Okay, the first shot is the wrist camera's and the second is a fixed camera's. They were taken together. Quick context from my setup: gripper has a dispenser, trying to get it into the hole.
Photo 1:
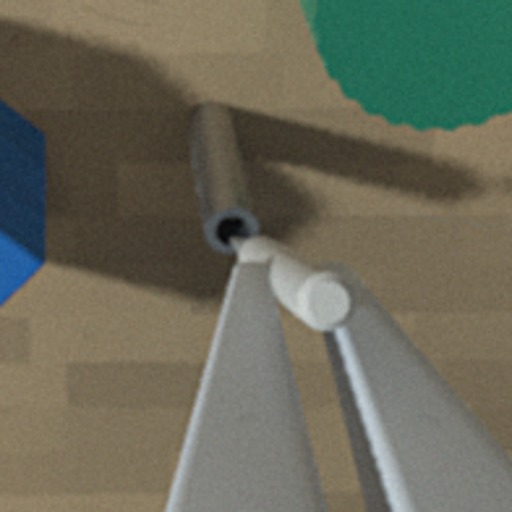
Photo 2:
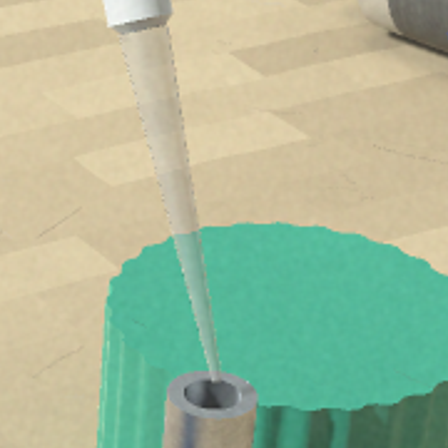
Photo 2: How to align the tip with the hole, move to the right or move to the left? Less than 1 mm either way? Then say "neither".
neither
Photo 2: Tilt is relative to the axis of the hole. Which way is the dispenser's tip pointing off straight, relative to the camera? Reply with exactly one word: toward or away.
toward
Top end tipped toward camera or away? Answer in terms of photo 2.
away
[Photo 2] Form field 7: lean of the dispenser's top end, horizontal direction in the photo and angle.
Left, 17.0°
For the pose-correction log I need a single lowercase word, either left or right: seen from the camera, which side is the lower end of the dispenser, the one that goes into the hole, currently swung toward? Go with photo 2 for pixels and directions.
right
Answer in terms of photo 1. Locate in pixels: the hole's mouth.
(232, 230)
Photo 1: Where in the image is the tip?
(233, 240)
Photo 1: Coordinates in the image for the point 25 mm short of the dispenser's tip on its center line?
(250, 251)
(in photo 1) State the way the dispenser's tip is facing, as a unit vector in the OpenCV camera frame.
[0.03, 0.00, 1.00]
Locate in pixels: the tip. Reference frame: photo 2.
(217, 381)
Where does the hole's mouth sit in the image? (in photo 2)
(212, 394)
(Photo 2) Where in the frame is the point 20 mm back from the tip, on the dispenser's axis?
(177, 189)
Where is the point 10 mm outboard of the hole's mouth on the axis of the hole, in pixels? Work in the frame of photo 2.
(220, 309)
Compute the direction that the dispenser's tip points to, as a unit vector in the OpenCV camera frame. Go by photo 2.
[0.21, 0.97, 0.14]
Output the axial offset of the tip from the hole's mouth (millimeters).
2
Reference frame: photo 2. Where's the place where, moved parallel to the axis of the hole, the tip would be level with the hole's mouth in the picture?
(216, 397)
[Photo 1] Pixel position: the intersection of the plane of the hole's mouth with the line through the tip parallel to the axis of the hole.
(231, 234)
